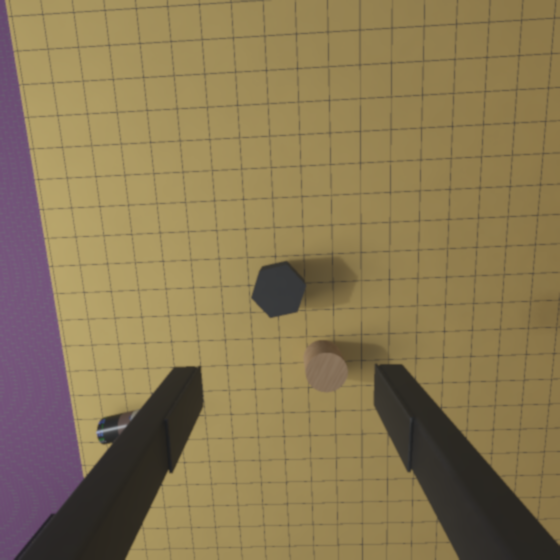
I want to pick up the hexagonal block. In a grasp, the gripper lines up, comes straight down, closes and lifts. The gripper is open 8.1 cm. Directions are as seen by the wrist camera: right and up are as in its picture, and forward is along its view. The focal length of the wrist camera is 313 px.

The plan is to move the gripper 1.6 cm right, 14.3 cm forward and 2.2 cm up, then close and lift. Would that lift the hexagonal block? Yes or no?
No

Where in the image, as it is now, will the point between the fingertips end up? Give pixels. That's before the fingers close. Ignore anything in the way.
(300, 309)

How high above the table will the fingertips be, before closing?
1.2 cm

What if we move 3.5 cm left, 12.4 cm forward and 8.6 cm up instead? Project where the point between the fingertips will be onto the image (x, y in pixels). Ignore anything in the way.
(244, 238)

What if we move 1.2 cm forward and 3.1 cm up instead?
(287, 316)
